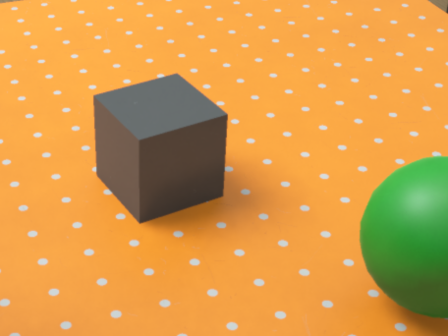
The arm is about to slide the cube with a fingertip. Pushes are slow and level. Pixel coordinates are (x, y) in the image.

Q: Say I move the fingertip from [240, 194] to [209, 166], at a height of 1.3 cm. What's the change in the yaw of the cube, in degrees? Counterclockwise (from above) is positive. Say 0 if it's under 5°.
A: 23
